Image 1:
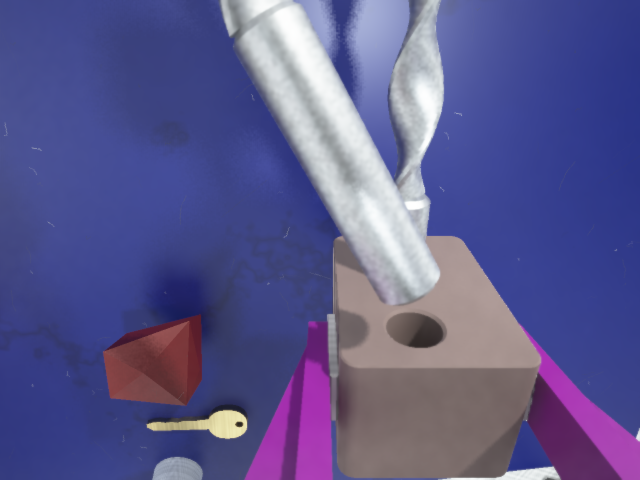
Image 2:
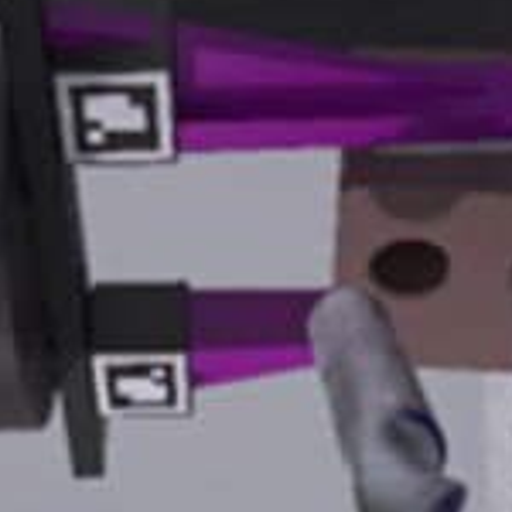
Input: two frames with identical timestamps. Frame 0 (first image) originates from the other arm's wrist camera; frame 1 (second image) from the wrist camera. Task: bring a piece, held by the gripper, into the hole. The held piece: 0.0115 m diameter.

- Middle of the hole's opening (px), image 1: [414, 326]
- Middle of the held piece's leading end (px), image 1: [411, 288]
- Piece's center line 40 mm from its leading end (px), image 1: [293, 74]
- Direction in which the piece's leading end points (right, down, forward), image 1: [0.50, 0.82, 0.28]
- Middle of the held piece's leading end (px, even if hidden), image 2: [348, 324]
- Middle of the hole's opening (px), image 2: [410, 269]
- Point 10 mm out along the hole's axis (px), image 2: [409, 319]
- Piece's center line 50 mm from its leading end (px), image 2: [399, 465]
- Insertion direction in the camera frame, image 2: [0.10, -0.77, 0.63]
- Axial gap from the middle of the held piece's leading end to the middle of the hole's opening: 15.4 mm
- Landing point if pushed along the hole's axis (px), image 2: [352, 248]
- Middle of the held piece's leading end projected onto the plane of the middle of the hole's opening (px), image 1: [403, 356]
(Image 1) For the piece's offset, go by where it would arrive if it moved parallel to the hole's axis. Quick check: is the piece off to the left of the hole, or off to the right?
It's off to the left.
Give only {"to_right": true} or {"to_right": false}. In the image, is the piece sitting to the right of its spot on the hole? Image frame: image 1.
{"to_right": false}
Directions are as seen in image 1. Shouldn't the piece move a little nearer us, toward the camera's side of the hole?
No
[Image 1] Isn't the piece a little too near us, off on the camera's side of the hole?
Yes
